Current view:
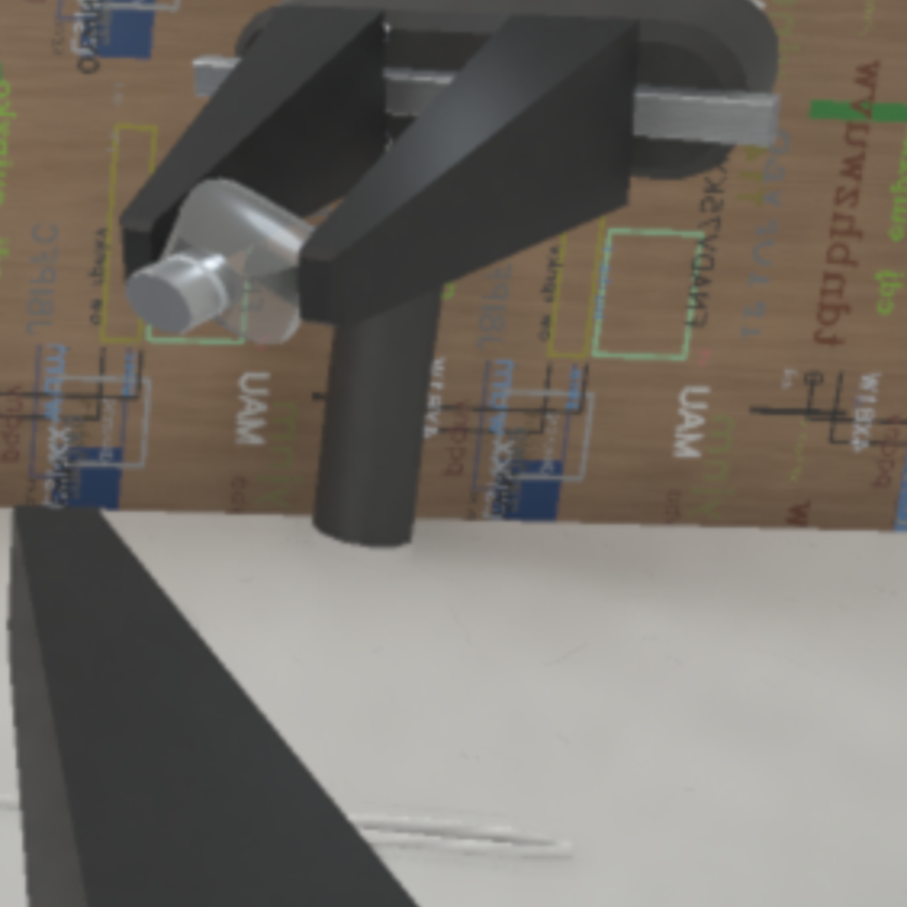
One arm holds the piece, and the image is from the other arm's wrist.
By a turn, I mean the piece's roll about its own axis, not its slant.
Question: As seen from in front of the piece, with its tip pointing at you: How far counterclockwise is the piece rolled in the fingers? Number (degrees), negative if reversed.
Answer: -23

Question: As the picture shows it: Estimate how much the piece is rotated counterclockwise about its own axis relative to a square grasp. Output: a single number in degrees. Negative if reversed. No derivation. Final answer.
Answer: -23

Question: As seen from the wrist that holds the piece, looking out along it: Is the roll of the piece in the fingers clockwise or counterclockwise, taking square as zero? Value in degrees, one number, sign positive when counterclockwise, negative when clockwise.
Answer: +23
